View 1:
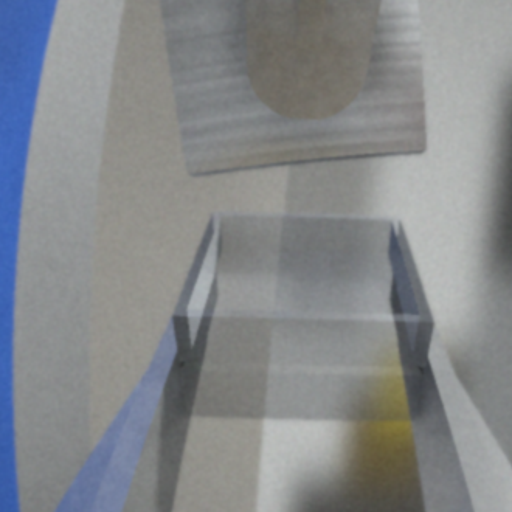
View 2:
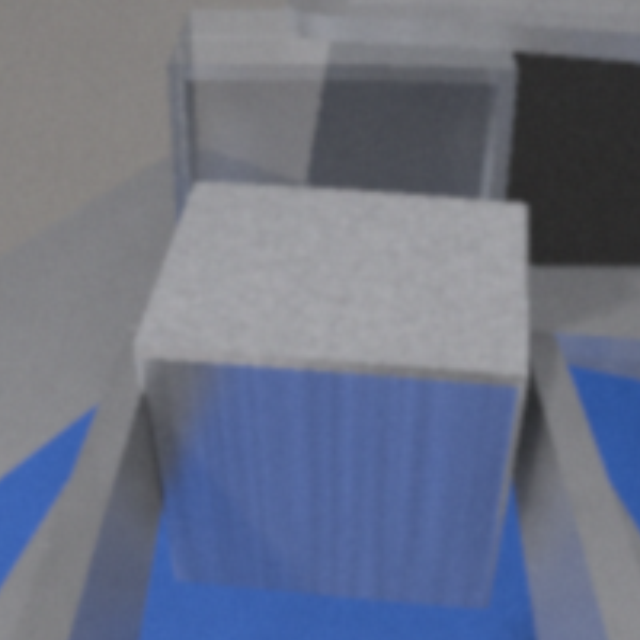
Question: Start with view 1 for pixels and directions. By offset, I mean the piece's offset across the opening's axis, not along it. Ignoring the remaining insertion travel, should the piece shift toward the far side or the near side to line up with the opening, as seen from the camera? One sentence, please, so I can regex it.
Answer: It should shift toward the far side.

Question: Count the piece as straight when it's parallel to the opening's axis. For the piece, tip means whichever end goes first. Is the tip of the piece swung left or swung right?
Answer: It's swung right.

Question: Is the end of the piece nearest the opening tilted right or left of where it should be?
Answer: right

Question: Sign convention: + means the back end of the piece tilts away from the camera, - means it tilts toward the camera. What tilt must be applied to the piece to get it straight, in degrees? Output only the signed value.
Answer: -6
